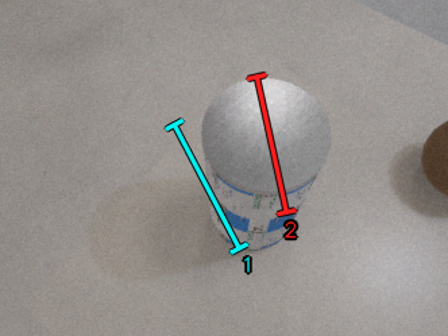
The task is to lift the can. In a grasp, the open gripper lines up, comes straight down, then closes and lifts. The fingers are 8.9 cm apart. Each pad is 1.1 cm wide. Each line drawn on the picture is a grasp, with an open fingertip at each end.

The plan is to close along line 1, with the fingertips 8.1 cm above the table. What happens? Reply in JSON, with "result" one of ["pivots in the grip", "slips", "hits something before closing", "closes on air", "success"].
{"result": "slips"}
